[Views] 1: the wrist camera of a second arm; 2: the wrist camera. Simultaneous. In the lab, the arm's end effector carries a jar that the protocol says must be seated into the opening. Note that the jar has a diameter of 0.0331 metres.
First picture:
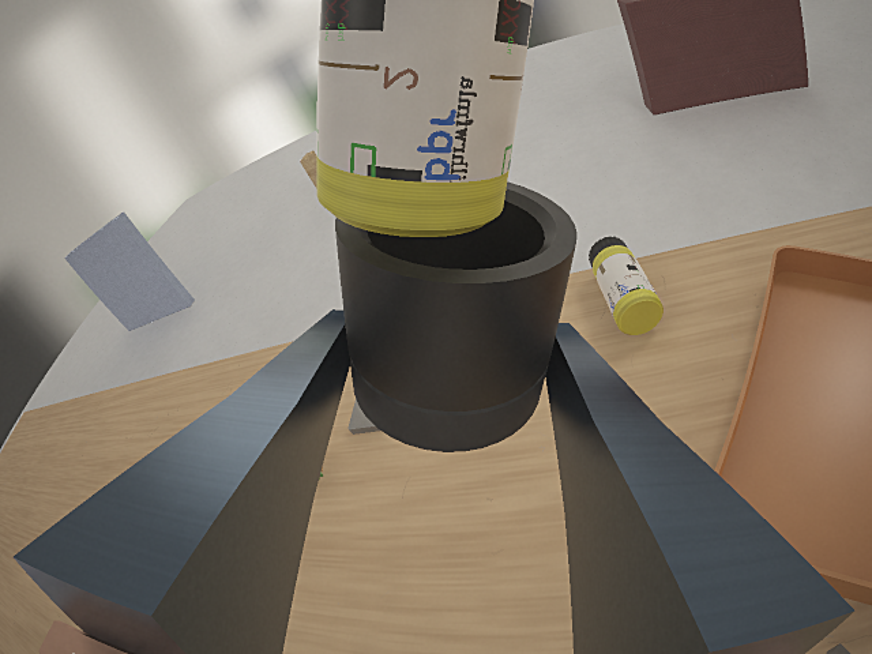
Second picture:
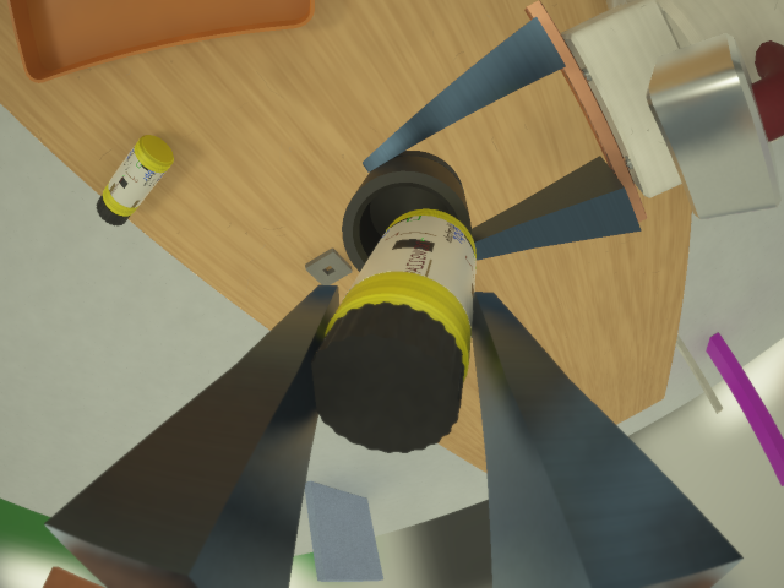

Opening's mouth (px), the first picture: [456, 216]
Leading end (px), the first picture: [409, 204]
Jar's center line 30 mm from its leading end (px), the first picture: [424, 35]
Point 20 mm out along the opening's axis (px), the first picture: [462, 114]
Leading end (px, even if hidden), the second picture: [428, 253]
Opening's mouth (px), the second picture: [406, 235]
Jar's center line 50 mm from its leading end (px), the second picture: [403, 331]
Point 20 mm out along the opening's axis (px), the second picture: [401, 258]
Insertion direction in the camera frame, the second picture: [0.10, -0.48, 0.87]
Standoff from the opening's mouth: 3.9 mm
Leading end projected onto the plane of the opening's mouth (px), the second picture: [428, 248]
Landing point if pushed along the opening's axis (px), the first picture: [409, 223]

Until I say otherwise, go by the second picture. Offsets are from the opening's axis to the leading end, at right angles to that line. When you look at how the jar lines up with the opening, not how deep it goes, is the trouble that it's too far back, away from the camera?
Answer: Yes

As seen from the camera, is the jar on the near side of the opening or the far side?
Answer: far

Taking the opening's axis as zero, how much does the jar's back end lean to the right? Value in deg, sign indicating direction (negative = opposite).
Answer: -5.7

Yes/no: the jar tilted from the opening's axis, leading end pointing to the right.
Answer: Yes
